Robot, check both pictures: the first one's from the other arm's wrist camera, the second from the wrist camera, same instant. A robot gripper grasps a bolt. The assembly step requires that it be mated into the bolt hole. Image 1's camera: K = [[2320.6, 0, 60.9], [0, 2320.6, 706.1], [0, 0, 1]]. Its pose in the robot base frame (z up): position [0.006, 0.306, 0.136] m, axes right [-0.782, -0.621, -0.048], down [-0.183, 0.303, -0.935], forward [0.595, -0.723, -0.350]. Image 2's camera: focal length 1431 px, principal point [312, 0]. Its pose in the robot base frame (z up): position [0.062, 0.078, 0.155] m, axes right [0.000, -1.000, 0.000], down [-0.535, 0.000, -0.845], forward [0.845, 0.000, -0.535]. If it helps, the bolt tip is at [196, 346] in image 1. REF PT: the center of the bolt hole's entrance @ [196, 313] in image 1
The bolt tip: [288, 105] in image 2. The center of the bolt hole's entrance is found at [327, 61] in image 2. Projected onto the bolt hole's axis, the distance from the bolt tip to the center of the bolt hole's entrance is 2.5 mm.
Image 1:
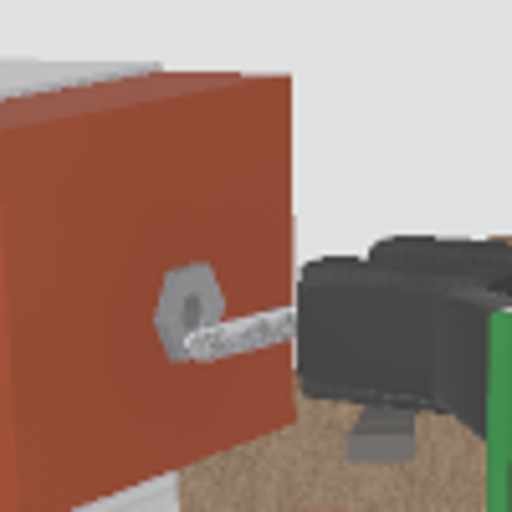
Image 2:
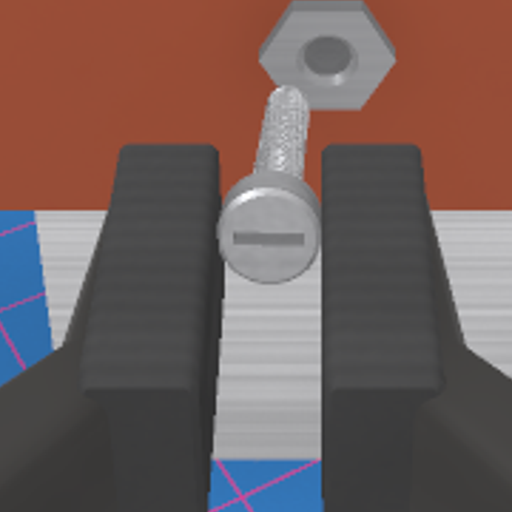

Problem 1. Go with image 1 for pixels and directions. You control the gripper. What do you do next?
Swing the bolt's back end 16 degrees toward the bottom of the picture and 6 degrees further from the camera, pivoting on its tip. Move the bolt 4 mm toward the top of the picture and 3 mm further from the camera. Then push it straight in.
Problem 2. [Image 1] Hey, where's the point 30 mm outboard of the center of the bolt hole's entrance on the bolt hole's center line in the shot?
[410, 334]
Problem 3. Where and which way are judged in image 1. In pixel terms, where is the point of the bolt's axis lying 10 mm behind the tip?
[260, 330]
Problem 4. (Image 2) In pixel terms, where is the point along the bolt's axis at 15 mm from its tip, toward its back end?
[279, 167]
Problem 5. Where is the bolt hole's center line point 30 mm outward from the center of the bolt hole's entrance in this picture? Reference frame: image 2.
[331, 293]
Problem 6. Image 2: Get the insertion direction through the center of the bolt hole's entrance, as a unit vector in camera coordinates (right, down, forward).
[0.00, -0.53, 0.84]
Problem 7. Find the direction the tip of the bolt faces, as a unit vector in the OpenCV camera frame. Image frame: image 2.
[0.03, -0.27, 0.96]
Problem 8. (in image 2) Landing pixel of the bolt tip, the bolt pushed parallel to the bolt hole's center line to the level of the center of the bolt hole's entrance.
[288, 89]
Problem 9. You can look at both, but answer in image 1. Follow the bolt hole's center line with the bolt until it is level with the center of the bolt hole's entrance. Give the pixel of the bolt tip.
[179, 344]
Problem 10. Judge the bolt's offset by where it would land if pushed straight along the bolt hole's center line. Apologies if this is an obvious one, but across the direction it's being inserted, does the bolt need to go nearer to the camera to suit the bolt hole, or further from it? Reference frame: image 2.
nearer
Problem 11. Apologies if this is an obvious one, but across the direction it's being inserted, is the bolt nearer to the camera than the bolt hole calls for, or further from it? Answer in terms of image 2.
further
